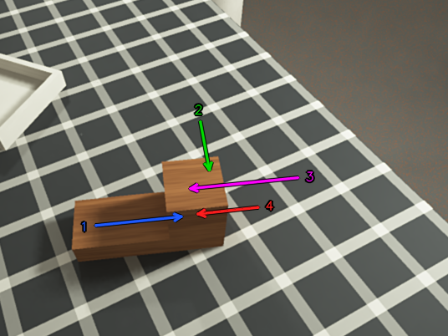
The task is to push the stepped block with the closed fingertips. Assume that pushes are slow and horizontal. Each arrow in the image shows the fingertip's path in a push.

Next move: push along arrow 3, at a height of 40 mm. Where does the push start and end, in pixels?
From (297, 177) to (190, 188)

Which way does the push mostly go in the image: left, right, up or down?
left

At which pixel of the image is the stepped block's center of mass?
(166, 213)

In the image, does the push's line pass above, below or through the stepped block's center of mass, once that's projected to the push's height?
Through it

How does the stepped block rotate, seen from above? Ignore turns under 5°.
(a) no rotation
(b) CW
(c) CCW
a
